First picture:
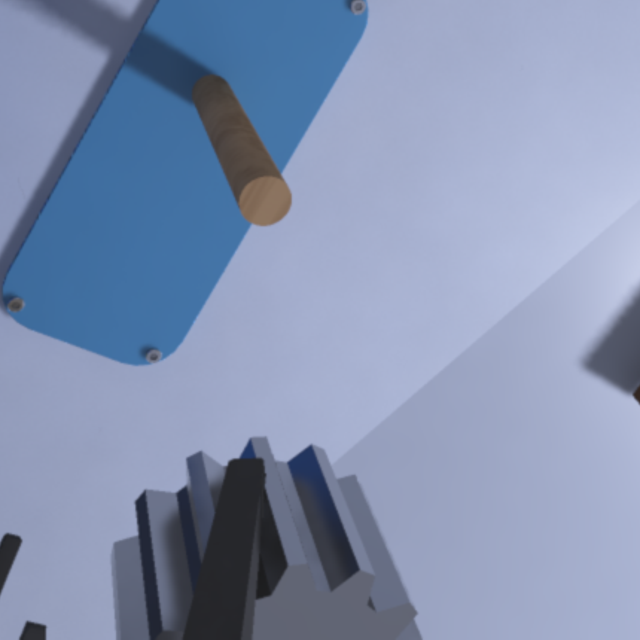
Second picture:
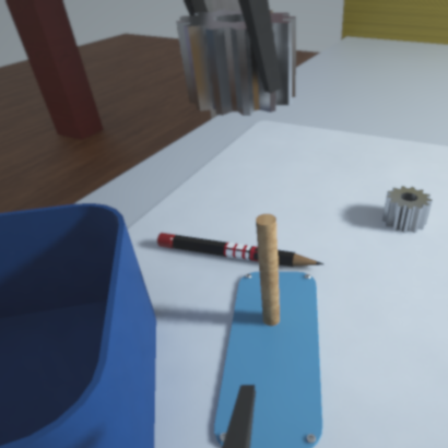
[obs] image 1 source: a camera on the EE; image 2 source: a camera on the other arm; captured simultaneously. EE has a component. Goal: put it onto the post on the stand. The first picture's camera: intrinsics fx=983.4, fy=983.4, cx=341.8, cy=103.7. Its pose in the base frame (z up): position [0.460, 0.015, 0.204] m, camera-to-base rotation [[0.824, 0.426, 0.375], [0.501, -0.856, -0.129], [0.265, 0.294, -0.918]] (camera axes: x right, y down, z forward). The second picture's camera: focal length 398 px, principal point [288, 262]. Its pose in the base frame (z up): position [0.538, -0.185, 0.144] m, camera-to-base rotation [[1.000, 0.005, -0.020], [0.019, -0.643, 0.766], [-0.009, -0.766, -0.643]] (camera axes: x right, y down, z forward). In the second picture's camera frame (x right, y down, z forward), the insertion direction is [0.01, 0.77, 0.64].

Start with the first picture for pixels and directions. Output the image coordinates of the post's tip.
[265, 201]

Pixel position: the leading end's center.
[245, 550]

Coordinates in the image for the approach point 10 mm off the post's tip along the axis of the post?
[276, 223]

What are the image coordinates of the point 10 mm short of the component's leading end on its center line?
[260, 611]

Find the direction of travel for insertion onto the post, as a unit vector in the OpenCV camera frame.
[-0.27, -0.29, 0.92]

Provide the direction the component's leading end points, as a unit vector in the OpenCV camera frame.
[-0.27, -0.29, 0.92]

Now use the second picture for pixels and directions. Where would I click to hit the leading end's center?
[242, 97]

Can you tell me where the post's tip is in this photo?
[266, 219]

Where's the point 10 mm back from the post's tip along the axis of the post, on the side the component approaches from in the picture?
[265, 200]

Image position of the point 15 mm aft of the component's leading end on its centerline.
[238, 43]

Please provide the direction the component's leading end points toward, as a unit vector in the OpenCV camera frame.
[0.01, 0.77, 0.64]

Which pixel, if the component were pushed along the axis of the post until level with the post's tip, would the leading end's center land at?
[255, 252]

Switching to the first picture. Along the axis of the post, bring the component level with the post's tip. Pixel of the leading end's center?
[185, 308]

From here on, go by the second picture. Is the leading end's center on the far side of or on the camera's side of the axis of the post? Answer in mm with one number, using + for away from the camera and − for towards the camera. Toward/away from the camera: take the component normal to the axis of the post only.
-24.5

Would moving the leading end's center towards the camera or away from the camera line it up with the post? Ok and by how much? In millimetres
24.5 mm away

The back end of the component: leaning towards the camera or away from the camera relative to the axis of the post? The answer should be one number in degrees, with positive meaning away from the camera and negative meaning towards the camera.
0

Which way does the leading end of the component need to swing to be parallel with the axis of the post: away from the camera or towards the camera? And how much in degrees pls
0°
